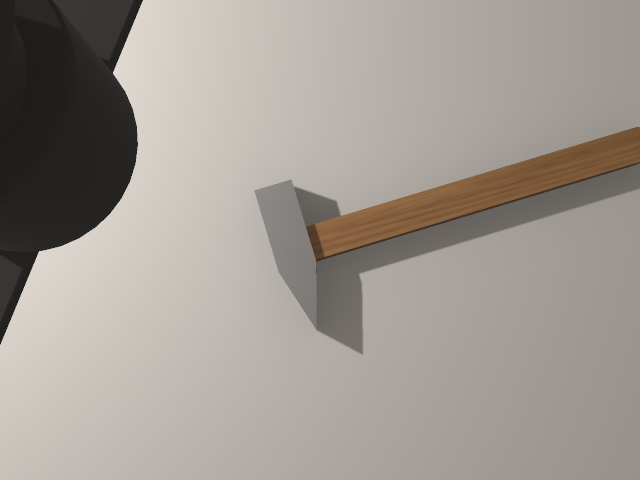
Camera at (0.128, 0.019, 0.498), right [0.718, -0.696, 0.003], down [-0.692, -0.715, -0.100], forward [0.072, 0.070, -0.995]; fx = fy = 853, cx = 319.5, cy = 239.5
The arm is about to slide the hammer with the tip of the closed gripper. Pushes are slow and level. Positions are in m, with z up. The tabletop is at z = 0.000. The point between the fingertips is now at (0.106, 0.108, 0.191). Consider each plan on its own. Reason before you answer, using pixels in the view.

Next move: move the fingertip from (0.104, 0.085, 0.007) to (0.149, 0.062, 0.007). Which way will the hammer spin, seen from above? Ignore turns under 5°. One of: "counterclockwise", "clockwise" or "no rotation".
Center of mass: (316, 237)
Path: (207, 270) to (292, 246)
The line of the push goes through the center of mass.
That leaves almost no lever to turn it.
Answer: no rotation

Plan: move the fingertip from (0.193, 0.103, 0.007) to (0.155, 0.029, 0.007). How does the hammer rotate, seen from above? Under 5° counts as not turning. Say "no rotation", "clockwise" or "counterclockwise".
Center of mass: (316, 237)
Path: (297, 144) to (339, 279)
Looking along the push, its line passes 0.006 m left of the center of mass.
Pushing on the left turns it clockwise.
Answer: clockwise
